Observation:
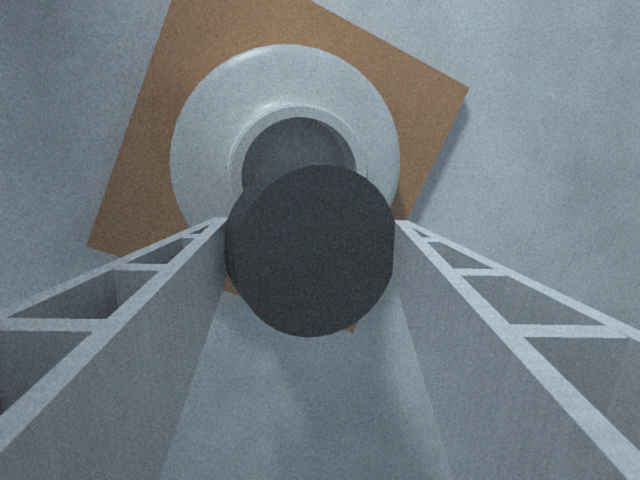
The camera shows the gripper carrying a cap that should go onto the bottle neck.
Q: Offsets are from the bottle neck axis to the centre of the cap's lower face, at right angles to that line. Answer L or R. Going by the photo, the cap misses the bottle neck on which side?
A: L
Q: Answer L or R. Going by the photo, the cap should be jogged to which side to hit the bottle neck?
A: R
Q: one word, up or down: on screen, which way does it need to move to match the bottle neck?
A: up
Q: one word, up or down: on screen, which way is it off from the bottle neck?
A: down
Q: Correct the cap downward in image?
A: No
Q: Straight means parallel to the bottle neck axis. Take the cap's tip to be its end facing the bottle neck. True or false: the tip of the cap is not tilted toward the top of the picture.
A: True
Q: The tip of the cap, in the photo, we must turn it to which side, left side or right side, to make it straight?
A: right
